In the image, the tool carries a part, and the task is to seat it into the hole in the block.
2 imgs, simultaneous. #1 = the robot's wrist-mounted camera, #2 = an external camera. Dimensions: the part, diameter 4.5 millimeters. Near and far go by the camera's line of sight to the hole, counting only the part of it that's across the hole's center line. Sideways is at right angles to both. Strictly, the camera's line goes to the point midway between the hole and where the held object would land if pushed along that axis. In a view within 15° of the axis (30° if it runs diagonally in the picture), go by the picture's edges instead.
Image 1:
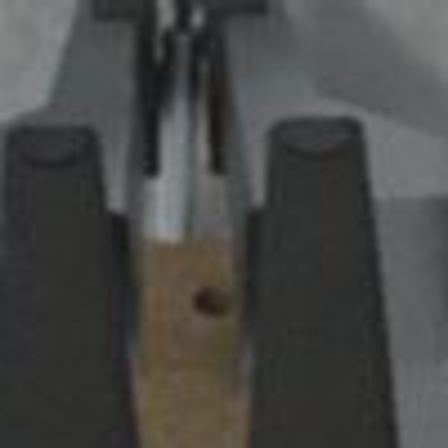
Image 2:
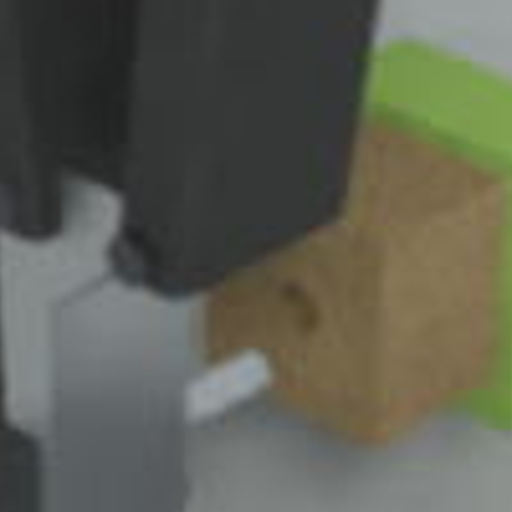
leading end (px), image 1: (173, 234)
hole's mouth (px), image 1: (214, 301)
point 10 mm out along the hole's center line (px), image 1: (213, 239)
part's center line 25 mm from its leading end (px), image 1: (182, 43)
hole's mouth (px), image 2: (298, 309)
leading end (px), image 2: (258, 367)
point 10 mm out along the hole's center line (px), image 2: (229, 346)
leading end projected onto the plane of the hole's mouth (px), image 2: (331, 326)
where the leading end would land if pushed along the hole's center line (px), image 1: (176, 301)
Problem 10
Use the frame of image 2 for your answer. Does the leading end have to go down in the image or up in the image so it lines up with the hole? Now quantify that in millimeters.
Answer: up, 3 mm
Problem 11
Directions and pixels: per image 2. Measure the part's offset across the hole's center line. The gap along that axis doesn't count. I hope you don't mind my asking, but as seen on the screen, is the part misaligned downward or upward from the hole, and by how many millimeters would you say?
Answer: Downward, 3 mm
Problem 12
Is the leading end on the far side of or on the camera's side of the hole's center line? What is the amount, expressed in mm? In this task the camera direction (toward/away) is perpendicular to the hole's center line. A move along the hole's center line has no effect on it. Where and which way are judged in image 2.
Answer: camera's side, 3 mm
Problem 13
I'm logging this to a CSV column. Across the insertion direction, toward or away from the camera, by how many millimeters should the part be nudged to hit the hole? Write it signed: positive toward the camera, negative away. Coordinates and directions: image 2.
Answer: -3
